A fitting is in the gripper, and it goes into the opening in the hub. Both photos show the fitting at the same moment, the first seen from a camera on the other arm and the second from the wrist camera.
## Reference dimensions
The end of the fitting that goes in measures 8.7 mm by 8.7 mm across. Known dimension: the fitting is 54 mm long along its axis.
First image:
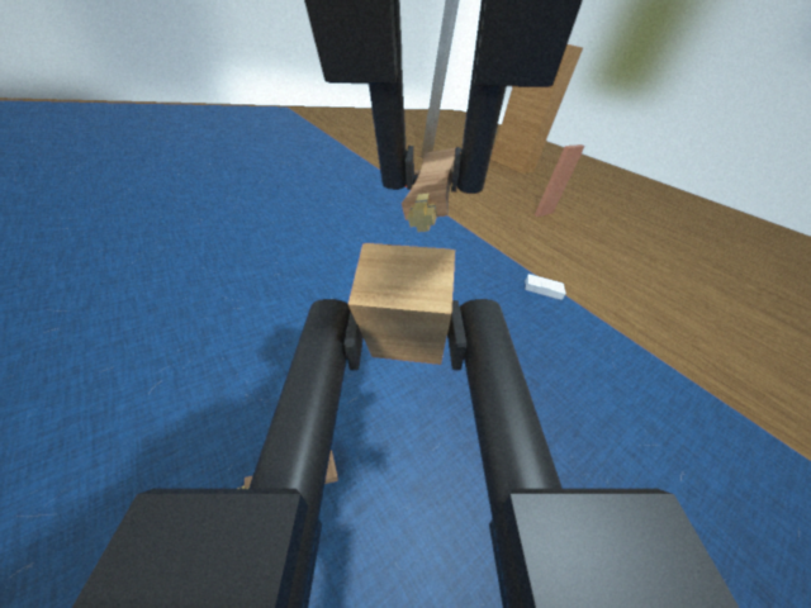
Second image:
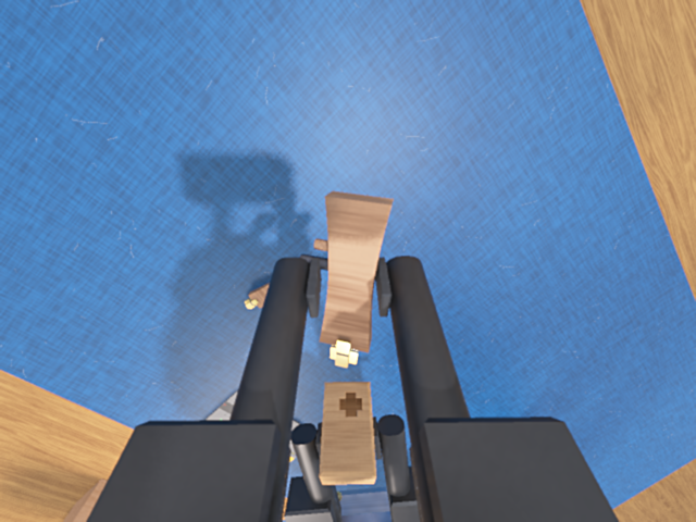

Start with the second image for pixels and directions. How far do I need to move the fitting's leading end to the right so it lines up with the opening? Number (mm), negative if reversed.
2.0
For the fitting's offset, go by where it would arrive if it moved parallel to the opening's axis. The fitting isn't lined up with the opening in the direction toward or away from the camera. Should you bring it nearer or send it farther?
Nearer
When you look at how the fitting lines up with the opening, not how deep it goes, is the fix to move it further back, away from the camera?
No
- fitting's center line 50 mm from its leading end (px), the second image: (358, 212)
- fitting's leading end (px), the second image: (344, 356)
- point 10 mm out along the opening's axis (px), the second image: (350, 393)
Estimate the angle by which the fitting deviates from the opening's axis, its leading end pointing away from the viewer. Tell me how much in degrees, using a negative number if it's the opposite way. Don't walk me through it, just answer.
-14.7
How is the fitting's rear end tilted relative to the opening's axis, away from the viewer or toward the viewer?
away
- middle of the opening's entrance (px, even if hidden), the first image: (416, 295)
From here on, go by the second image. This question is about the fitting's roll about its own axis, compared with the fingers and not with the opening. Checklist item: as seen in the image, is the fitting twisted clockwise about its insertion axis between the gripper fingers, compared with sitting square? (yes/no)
Yes
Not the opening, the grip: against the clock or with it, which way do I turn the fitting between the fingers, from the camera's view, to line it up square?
against
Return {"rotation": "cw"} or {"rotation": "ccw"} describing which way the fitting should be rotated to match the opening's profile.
{"rotation": "ccw"}
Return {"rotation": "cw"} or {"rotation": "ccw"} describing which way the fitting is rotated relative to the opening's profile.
{"rotation": "cw"}
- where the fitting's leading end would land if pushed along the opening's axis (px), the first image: (409, 301)
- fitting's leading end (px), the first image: (420, 221)
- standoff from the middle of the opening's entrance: 31.0 mm
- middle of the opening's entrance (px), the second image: (350, 403)
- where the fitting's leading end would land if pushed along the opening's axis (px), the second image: (345, 394)
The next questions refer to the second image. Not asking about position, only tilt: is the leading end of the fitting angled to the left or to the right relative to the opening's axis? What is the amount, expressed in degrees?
left, 5.3°
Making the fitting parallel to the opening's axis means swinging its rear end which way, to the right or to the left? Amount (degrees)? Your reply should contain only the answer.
left, 5.3°
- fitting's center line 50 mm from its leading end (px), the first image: (441, 161)
